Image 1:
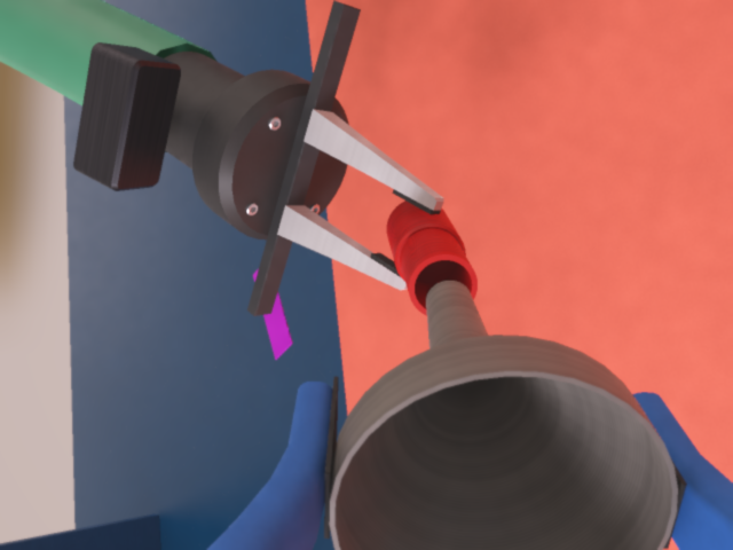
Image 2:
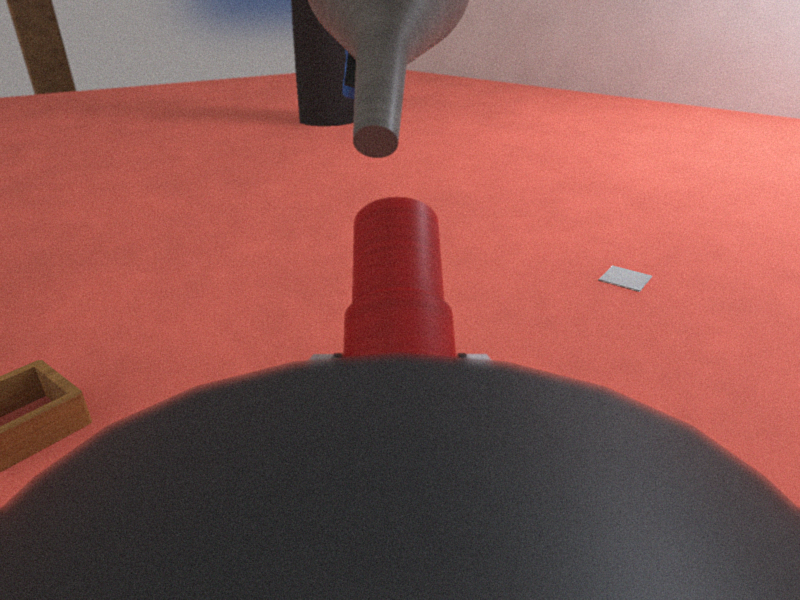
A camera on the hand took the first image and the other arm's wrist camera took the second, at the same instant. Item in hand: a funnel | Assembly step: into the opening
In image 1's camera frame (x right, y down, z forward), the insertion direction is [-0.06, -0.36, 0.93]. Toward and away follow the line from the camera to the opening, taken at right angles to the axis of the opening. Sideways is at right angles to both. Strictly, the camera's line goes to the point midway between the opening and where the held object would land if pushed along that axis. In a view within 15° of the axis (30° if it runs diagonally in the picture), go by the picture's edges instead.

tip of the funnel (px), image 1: (448, 301)
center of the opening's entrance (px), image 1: (443, 287)
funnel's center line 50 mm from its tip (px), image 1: (478, 422)
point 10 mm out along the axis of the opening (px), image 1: (449, 301)
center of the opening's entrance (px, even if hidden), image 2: (396, 225)
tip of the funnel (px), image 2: (375, 142)
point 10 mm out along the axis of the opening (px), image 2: (395, 192)
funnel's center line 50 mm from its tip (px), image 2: (385, 13)
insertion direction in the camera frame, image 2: [0.02, 0.86, -0.51]
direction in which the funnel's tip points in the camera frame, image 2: [-0.04, 0.88, -0.47]
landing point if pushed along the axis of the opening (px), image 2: (375, 213)
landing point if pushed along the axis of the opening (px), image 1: (434, 268)
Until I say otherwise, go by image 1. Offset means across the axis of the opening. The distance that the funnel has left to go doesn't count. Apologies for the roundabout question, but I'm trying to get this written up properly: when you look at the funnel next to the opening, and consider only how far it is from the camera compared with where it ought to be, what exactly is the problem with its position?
It's too close to the camera
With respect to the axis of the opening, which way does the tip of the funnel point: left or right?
right
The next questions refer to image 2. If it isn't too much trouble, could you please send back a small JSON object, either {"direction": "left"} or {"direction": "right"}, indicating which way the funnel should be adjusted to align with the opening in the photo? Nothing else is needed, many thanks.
{"direction": "right"}
